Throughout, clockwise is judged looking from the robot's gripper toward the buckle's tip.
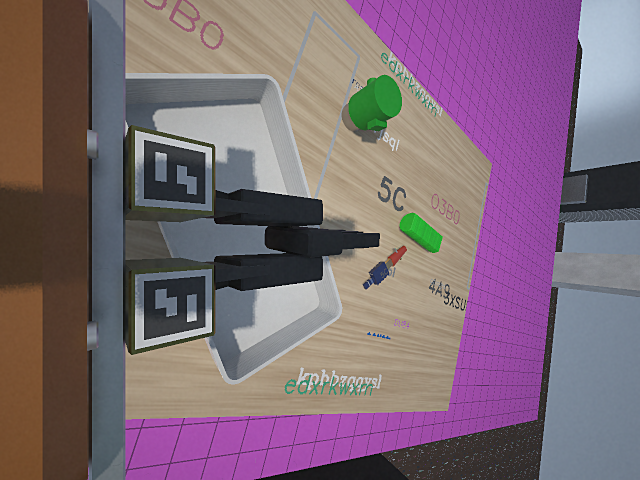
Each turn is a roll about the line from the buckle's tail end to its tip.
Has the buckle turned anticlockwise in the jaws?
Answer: no
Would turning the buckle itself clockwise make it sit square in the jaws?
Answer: no
